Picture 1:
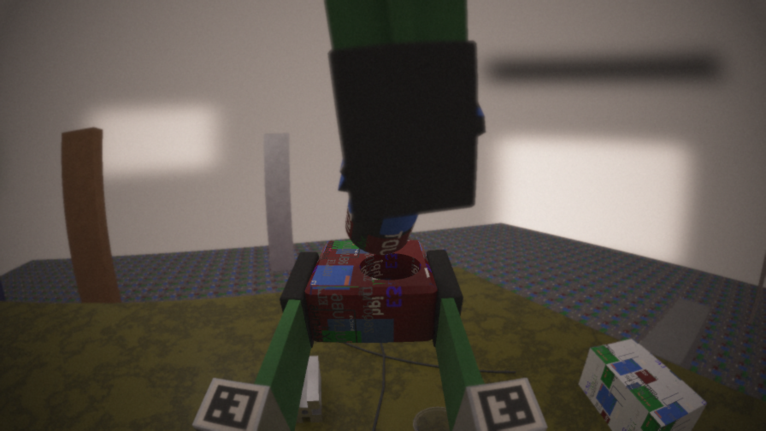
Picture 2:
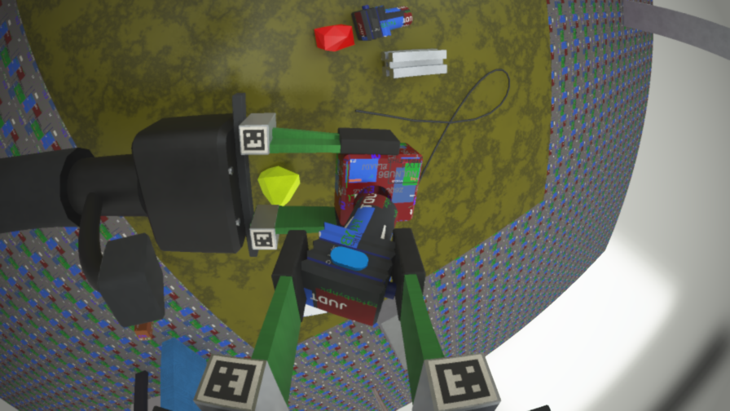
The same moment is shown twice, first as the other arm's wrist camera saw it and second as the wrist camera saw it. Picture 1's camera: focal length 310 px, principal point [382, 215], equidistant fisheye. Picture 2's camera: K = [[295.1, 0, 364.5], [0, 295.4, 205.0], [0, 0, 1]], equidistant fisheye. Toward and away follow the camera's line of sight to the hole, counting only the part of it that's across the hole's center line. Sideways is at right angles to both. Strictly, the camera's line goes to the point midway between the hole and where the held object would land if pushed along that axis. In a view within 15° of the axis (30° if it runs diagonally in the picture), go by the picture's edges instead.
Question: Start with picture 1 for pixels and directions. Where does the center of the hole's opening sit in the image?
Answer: [390, 265]
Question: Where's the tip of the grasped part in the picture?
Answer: [377, 229]
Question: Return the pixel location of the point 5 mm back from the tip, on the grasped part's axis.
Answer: [379, 220]
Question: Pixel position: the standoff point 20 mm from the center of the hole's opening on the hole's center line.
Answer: [389, 218]
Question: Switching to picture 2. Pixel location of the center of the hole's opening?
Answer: [372, 203]
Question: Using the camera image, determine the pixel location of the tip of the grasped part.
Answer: [377, 210]
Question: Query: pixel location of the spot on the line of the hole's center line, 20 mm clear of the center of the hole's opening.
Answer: [382, 220]
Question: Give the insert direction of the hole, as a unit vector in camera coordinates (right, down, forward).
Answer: [-0.26, -0.49, 0.83]
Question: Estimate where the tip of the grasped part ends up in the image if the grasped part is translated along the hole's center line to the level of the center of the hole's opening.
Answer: [369, 197]
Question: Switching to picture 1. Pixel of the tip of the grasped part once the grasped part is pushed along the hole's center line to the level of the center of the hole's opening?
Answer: [378, 268]
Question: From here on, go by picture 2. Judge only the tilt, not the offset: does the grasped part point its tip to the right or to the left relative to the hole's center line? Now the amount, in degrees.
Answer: right, 33°
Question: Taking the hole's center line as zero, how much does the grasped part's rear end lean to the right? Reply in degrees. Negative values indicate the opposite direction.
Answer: -33
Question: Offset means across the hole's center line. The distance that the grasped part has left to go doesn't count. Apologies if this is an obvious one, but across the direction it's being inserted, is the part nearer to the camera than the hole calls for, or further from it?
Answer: nearer
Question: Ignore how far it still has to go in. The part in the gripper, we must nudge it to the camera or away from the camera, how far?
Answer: Away from the camera, 5.5 mm.
